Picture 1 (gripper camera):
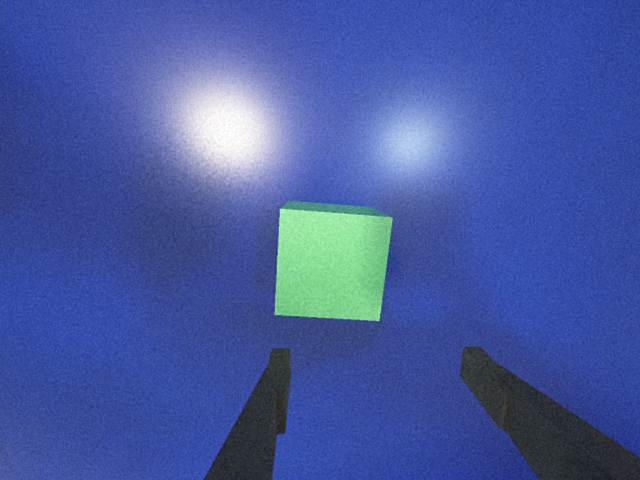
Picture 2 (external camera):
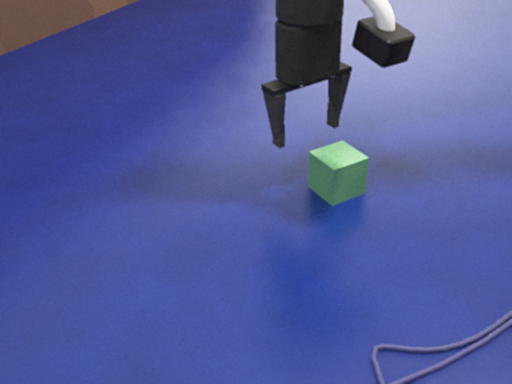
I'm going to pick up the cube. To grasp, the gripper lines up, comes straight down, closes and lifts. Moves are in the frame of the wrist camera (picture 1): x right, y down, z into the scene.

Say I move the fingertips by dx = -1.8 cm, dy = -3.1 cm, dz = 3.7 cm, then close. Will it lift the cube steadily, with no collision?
Yes.

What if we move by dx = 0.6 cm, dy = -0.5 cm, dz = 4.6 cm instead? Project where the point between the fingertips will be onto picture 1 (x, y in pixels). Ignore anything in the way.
(370, 314)

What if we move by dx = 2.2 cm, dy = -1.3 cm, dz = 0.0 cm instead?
(440, 322)

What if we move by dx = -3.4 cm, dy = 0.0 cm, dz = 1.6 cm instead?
(281, 344)

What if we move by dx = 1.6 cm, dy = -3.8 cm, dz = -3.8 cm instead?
(489, 256)

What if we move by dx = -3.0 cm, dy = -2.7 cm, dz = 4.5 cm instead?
(298, 268)
